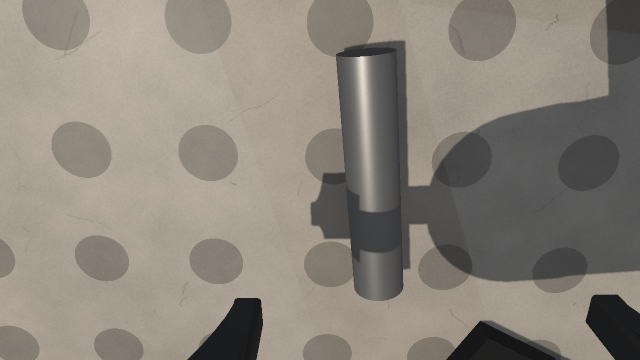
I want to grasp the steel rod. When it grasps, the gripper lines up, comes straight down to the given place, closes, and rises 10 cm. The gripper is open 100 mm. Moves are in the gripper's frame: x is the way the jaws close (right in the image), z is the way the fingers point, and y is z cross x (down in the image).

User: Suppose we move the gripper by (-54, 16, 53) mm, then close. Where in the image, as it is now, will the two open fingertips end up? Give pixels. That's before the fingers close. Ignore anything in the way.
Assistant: (156, 263) and (388, 260)

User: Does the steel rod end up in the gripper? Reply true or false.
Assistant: false
